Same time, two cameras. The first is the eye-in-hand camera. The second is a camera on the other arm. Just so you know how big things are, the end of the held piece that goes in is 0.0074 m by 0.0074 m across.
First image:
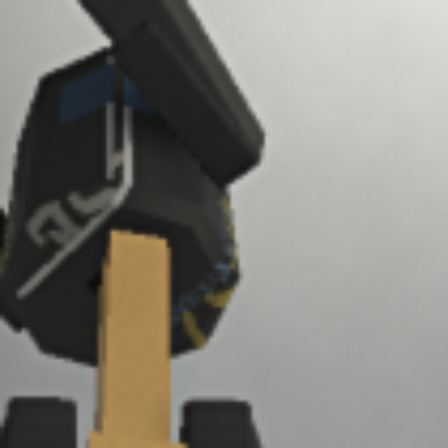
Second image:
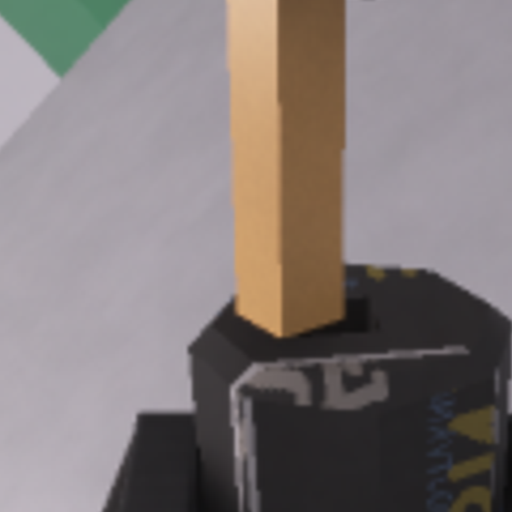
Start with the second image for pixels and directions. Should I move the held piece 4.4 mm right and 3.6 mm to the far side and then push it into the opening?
No. Roll the held piece 32° clockwise, as seen from its tail end. Then make that move, and push it straight in.
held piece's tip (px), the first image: [134, 257]
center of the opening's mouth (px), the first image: [127, 283]
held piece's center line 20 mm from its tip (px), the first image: [132, 357]
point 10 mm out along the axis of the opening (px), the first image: [128, 329]
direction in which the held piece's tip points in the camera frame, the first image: [0.02, -0.66, 0.75]
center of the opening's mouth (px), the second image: [334, 316]
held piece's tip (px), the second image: [289, 316]
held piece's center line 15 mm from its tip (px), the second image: [288, 167]
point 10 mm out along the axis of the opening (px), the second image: [331, 223]
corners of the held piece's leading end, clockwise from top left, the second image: [236, 313], [296, 295], [342, 318], [281, 338]
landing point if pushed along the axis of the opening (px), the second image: [290, 333]
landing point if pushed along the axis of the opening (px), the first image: [134, 249]
